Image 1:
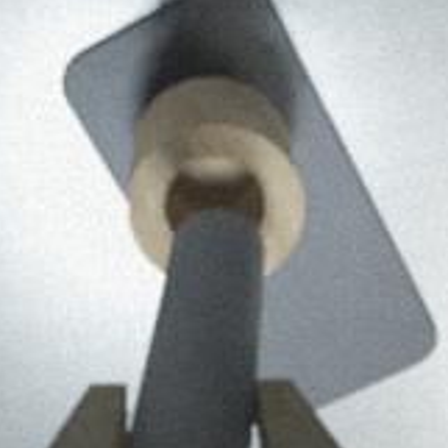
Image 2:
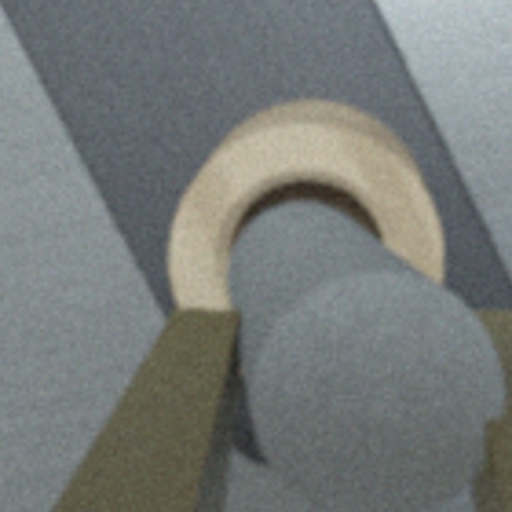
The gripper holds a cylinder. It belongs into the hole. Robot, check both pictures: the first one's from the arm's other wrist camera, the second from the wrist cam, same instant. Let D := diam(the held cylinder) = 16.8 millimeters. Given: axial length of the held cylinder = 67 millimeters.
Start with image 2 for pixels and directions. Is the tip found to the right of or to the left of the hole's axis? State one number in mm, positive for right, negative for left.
-0.1
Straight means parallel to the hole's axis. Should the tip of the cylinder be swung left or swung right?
It should be swung right.
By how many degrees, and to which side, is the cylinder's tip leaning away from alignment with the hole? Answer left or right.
5.9 degrees, left
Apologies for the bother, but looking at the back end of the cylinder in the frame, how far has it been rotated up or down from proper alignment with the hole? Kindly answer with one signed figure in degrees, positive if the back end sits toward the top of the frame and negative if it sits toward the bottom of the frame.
+4.9°
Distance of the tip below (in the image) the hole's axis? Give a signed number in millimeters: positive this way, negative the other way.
-1.2
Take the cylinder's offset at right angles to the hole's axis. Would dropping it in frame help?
Yes
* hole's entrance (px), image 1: [215, 210]
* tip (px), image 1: [218, 251]
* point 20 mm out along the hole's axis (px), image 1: [218, 253]
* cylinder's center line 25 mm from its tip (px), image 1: [206, 329]
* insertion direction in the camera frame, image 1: [0.00, -0.41, 0.91]
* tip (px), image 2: [302, 277]
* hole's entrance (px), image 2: [306, 260]
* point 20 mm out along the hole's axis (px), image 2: [302, 295]
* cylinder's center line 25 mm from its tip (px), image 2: [322, 308]
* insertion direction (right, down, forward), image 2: [0.00, -0.14, 0.99]
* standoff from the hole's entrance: 16.4 mm
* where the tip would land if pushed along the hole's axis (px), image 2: [306, 250]
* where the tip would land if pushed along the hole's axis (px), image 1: [215, 216]
